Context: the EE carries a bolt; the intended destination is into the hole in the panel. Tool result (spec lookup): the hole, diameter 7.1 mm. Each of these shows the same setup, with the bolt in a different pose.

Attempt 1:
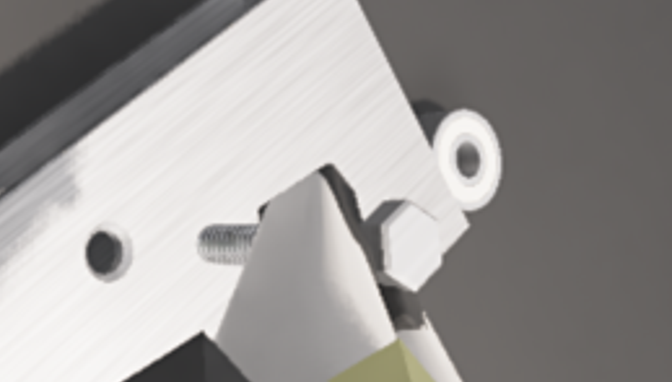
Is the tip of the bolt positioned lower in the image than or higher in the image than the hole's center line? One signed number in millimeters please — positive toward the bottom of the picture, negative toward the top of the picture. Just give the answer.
-1.2

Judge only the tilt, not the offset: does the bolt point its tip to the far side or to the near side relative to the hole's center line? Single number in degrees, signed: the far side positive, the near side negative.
0.0

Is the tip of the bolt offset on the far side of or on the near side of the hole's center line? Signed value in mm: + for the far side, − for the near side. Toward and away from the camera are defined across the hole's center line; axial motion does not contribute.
-0.6
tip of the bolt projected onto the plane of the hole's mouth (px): (105, 244)

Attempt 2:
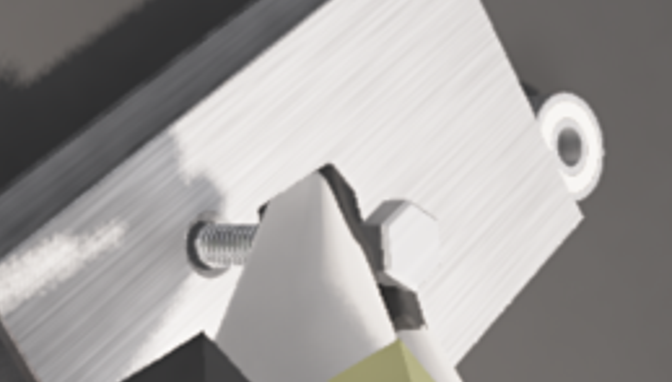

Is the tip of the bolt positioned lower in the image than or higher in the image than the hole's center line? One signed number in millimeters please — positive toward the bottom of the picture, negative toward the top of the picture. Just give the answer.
0.0

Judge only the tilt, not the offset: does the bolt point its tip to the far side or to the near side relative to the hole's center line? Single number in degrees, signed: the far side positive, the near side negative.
0.0

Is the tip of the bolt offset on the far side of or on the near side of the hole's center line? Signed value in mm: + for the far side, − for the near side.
0.0
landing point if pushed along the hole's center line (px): (211, 244)

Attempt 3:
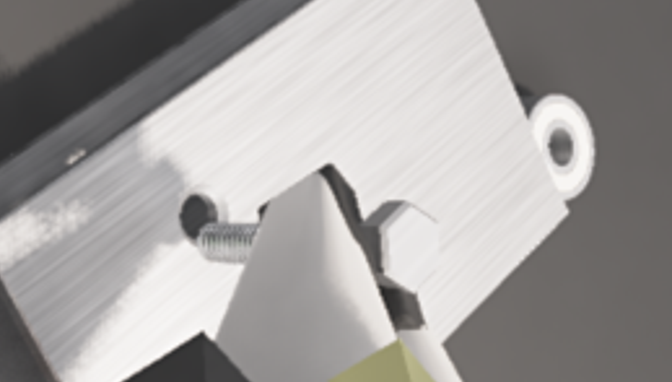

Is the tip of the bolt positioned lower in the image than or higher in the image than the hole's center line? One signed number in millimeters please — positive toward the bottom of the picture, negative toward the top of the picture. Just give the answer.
3.8

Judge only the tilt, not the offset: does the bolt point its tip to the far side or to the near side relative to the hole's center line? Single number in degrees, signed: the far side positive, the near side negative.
0.0

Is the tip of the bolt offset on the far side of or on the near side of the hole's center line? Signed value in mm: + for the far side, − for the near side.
-3.8
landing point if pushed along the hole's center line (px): (182, 242)

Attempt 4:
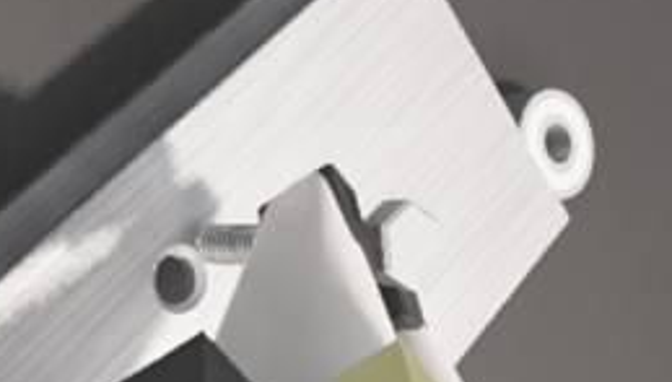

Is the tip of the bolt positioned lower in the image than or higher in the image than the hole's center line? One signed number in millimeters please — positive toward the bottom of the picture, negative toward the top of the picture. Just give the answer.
-4.7

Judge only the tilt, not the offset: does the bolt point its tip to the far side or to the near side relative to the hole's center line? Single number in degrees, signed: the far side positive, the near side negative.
-1.8

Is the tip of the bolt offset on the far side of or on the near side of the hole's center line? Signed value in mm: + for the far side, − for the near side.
4.4
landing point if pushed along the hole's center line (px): (204, 244)

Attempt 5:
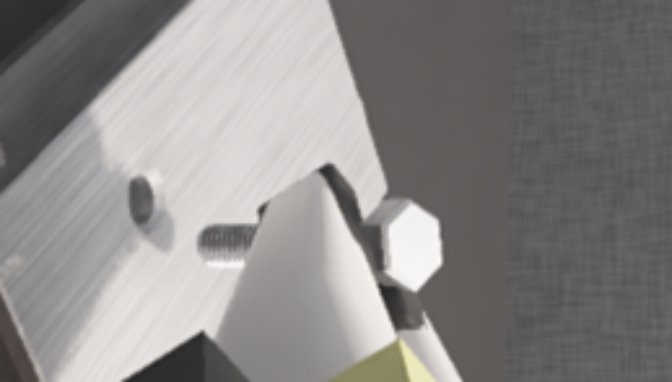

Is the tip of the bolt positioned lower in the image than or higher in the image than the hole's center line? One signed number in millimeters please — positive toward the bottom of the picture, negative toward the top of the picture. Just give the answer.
6.7

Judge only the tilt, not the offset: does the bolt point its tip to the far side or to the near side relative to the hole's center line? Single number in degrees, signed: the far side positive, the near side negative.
21.6

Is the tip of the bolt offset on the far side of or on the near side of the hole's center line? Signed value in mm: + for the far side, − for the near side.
6.2
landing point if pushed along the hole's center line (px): (173, 245)

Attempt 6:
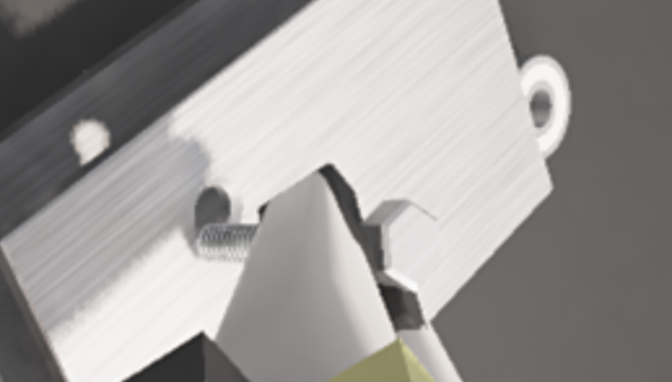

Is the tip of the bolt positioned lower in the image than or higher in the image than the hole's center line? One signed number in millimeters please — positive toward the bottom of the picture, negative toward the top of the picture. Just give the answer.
4.8

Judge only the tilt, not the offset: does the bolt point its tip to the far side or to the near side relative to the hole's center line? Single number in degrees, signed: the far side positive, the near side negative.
7.0

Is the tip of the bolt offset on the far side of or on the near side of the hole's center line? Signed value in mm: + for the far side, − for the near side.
-1.1
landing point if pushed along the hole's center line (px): (206, 243)
